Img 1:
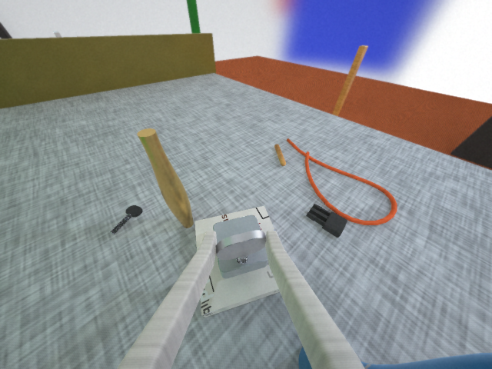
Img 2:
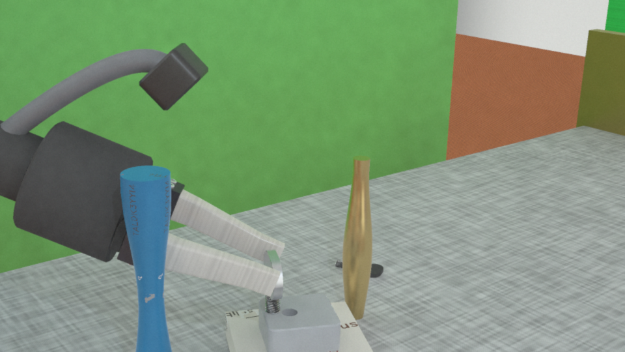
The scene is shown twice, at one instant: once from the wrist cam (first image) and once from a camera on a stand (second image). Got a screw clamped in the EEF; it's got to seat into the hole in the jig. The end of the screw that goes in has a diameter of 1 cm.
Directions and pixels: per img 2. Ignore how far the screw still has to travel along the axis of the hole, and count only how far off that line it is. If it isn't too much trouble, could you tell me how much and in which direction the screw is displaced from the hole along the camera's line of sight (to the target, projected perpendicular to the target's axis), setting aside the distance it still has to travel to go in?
1.4 mm away from the camera

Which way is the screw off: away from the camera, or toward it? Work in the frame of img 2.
away

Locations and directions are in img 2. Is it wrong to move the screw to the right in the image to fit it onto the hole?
No

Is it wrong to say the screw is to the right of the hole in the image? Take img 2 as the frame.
Yes

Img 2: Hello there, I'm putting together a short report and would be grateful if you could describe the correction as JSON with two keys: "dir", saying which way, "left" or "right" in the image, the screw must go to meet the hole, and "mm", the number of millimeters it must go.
{"dir": "right", "mm": 11.0}
